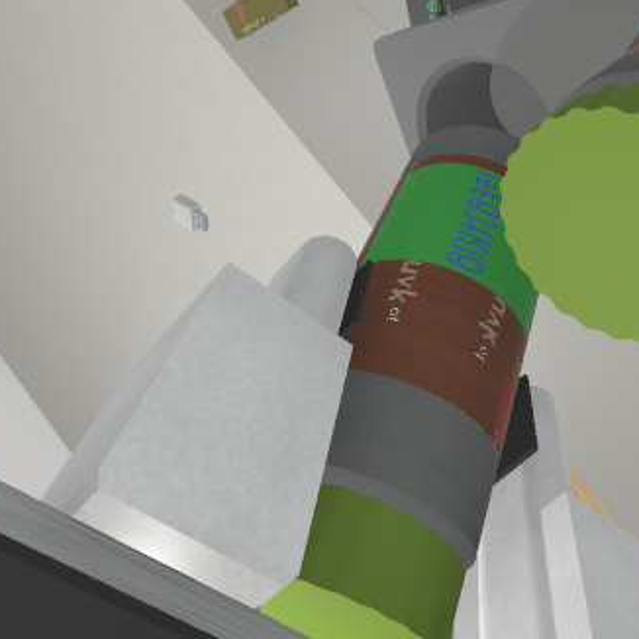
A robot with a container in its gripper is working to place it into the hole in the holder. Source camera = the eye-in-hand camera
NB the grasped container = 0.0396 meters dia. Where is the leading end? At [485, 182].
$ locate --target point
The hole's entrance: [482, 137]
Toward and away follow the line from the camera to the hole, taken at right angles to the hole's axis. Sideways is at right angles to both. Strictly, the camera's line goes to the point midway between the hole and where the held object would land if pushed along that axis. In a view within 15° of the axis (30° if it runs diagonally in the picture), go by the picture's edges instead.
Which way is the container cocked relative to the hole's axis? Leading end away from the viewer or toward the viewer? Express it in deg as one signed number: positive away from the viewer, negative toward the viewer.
2
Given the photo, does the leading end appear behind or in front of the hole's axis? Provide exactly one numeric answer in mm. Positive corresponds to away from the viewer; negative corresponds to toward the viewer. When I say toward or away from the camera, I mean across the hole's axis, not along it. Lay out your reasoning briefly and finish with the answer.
Leading end at [485, 182], hole at [482, 137]
Gap along the axis ≈ 11.1 mm
Pushed straight in, it lands at [506, 166]
Its miss has a component of 2.4 px toward the viewer
Scale that way ≈ 2.91 px/mm
Offset = 2.4 / 2.91 = 0.8 mm
Answer: -0.8
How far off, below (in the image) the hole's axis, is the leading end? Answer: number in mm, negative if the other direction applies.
10.0
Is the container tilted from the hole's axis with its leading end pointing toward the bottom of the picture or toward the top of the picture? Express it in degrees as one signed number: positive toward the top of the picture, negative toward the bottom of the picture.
22
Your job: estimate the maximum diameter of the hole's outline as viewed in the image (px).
150 px
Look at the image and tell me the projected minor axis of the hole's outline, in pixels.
118 px
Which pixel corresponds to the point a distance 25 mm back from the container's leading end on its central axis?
[458, 254]
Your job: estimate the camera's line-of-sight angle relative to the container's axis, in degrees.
44°
